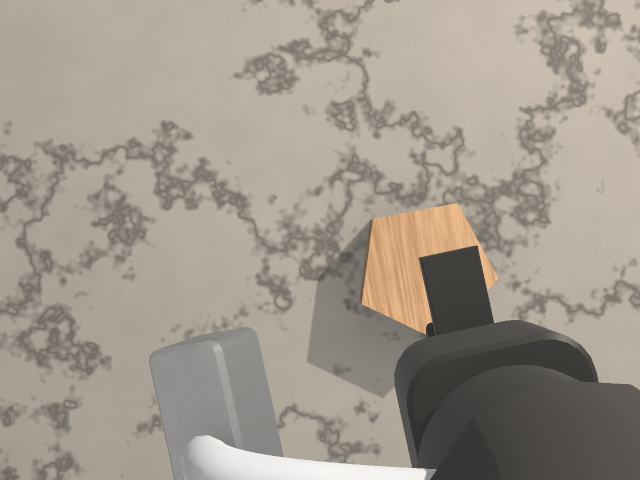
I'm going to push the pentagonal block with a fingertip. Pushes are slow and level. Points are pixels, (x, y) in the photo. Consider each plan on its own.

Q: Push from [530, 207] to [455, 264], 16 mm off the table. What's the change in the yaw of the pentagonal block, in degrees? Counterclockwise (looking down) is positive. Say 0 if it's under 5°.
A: -16

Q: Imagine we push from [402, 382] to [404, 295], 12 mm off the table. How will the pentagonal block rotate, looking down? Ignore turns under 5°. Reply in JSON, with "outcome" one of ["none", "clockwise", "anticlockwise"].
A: {"outcome": "clockwise"}

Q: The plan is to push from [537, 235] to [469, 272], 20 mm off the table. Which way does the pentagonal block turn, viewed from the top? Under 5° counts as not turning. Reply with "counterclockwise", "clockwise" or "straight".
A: clockwise
